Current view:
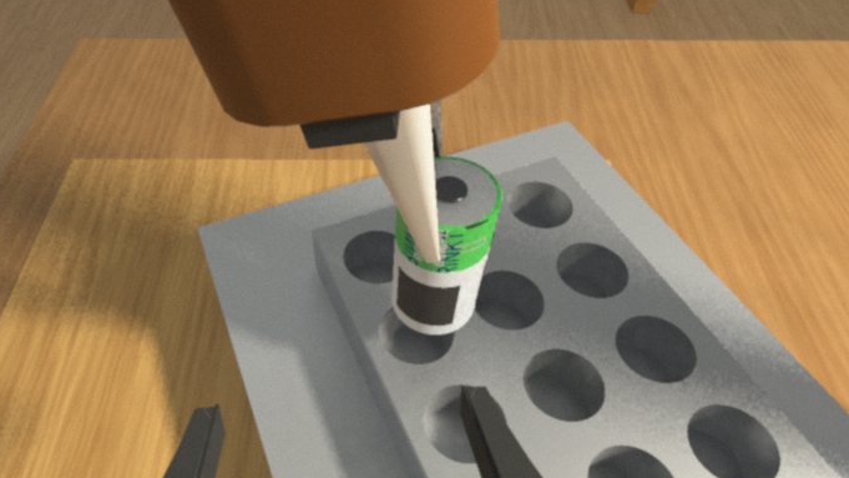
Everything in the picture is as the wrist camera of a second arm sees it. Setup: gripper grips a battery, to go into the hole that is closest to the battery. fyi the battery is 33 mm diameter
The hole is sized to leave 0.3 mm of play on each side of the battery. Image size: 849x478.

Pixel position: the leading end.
[432, 300]
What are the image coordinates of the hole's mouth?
[416, 331]
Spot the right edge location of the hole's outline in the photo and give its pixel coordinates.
[454, 337]
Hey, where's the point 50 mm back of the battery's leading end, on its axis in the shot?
[445, 214]
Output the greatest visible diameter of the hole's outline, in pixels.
75 px
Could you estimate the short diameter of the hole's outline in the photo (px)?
63 px
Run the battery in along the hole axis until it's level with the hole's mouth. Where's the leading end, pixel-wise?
[426, 337]
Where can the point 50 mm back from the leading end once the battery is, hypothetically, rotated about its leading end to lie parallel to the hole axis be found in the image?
[447, 215]
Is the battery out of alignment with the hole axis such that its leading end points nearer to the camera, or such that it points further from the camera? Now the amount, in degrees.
0°
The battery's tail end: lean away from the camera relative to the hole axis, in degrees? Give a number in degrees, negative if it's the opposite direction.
0
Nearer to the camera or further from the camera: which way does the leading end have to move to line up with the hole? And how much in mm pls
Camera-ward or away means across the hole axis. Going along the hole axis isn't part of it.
Further, 2.3 mm
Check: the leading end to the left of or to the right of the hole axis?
Right
